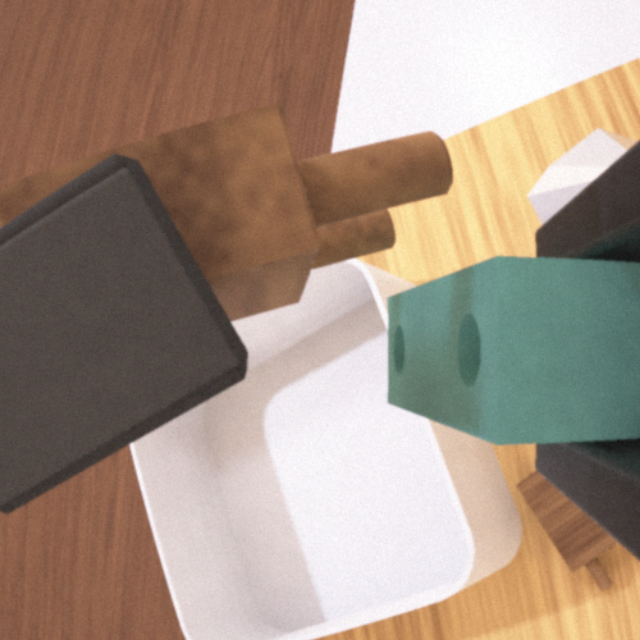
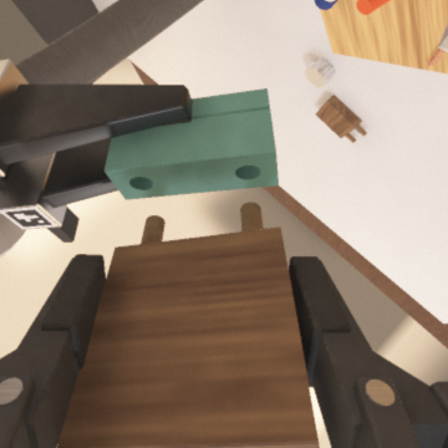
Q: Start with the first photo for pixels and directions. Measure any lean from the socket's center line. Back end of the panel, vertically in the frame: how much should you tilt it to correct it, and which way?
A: 16°, up
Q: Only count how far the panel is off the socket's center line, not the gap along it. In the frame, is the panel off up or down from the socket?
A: up
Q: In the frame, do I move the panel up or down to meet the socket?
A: down
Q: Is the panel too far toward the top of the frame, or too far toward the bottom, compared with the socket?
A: Too far toward the top
